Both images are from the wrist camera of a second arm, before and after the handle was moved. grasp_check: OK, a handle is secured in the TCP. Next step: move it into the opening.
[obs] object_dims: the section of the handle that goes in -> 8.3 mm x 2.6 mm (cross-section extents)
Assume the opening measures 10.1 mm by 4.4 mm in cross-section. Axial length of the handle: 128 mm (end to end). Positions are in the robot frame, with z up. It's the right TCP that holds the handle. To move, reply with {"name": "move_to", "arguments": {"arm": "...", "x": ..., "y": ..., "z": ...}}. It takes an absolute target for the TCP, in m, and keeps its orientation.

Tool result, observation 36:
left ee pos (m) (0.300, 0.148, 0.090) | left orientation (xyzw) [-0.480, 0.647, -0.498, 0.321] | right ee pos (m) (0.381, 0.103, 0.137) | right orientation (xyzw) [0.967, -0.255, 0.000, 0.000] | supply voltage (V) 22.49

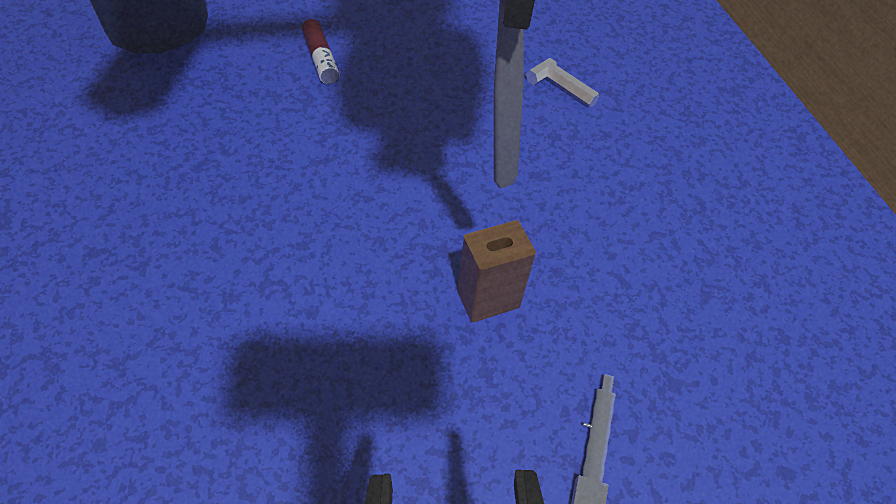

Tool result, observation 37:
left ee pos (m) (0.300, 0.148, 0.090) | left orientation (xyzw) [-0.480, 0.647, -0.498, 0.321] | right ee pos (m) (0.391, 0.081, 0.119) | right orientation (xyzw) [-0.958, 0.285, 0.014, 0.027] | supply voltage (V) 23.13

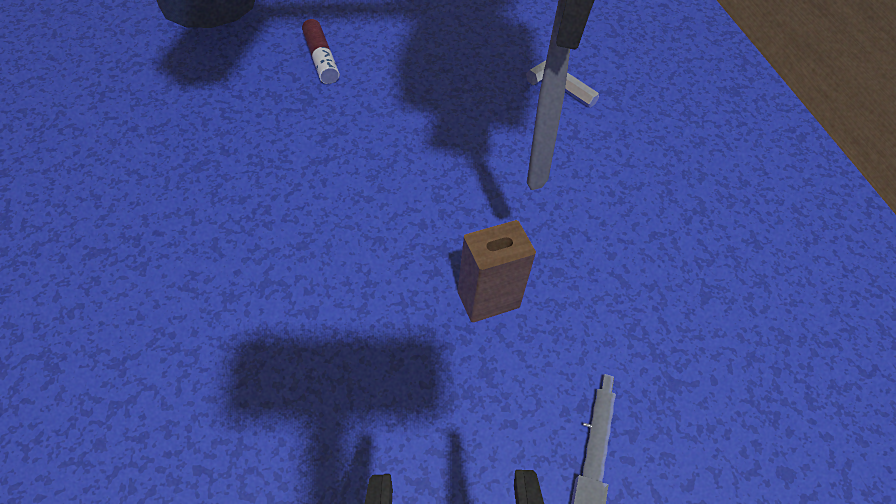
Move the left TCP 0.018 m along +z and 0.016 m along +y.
{"name": "move_to", "arguments": {"arm": "left", "x": 0.300, "y": 0.164, "z": 0.108}}

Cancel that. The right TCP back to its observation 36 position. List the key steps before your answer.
Now at (0.391, 0.081, 0.119)
Move by (-0.010, 0.022, 0.018)
x: 0.391 - 0.010 = 0.381
y: 0.081 + 0.022 = 0.103
z: 0.119 + 0.018 = 0.137
Answer: {"name": "move_to", "arguments": {"arm": "right", "x": 0.381, "y": 0.103, "z": 0.137}}

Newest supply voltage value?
23.13 V
